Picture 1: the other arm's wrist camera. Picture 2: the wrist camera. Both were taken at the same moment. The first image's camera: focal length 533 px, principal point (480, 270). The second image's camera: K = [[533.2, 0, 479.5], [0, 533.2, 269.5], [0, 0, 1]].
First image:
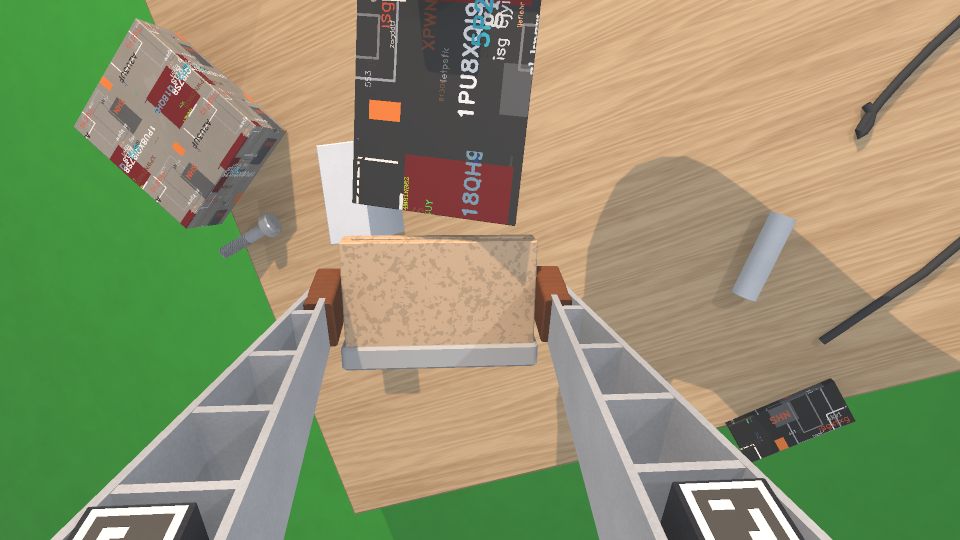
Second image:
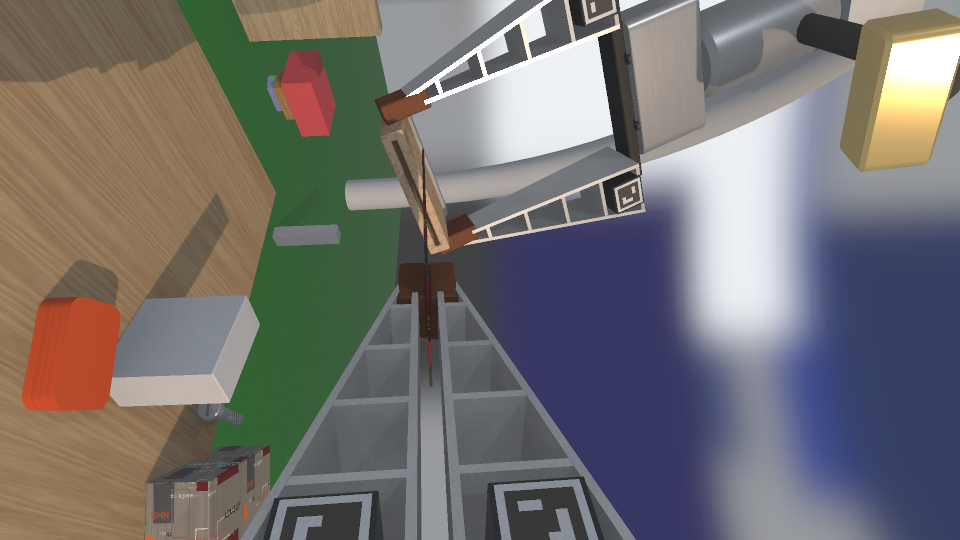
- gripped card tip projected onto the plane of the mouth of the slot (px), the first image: (431, 240)
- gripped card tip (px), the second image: (425, 208)
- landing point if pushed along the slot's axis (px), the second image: (424, 199)

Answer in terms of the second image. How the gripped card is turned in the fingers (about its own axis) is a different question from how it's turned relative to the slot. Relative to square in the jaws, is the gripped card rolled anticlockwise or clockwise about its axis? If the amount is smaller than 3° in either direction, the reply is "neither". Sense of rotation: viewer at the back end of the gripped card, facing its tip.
neither
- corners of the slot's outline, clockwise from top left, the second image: (391, 142), (396, 140), (440, 245), (435, 246)
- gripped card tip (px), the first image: (431, 214)
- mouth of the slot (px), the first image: (439, 238)
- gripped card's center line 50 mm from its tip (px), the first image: (442, 43)
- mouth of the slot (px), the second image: (417, 197)
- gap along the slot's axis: 8.4 mm
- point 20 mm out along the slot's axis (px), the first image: (438, 176)

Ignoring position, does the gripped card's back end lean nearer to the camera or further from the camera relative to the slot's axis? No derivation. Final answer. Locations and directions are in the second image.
nearer
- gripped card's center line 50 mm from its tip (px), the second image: (426, 262)
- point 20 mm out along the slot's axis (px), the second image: (418, 218)

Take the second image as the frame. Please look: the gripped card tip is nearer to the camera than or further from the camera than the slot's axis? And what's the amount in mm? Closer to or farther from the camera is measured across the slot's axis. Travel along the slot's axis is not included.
further, 1.6 mm

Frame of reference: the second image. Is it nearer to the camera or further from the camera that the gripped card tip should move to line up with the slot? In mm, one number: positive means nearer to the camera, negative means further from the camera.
+1.6

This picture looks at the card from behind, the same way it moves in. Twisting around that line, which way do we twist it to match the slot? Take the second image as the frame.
Counterclockwise.

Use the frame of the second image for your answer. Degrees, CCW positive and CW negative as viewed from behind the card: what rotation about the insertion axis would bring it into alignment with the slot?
18.4°

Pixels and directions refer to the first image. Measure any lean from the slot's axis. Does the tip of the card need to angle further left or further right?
Further right

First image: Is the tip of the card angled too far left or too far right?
Too far left

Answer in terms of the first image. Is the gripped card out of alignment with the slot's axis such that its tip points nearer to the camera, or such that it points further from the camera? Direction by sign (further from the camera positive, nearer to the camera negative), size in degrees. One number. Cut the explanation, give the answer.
+0.4

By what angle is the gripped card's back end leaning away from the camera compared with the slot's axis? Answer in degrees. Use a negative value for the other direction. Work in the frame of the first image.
-0.4

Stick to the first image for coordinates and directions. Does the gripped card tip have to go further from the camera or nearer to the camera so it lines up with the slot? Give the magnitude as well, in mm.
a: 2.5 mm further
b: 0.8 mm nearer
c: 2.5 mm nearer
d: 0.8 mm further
a
